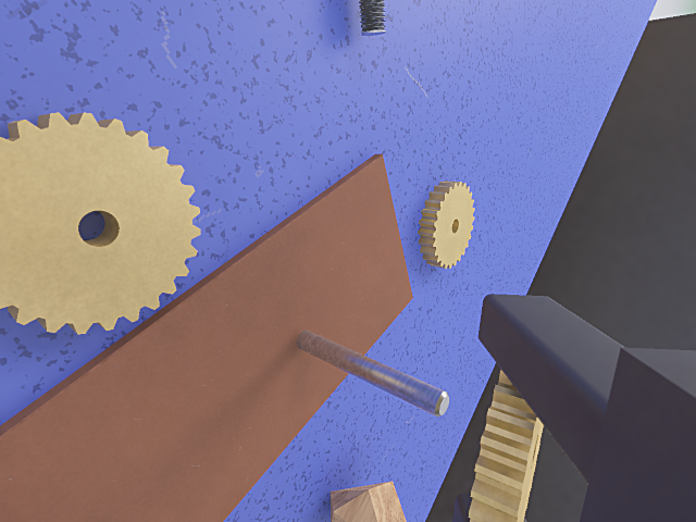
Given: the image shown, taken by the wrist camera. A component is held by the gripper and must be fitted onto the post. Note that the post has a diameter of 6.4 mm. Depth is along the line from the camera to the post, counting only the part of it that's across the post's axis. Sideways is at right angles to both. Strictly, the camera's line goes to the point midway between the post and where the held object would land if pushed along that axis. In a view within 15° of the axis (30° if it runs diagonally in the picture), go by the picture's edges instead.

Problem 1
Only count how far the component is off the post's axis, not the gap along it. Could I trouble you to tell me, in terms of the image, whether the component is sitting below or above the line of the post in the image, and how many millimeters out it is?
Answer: Below, 1.5 mm

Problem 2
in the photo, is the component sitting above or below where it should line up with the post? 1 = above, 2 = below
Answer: 2

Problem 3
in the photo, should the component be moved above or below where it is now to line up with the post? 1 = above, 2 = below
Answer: 1

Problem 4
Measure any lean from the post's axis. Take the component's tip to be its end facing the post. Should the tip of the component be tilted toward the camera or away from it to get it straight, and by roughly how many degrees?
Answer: Away from the camera, 6.6°

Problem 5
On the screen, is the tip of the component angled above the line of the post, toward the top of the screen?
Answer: No

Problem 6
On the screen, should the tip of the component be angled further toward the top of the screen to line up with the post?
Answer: Yes
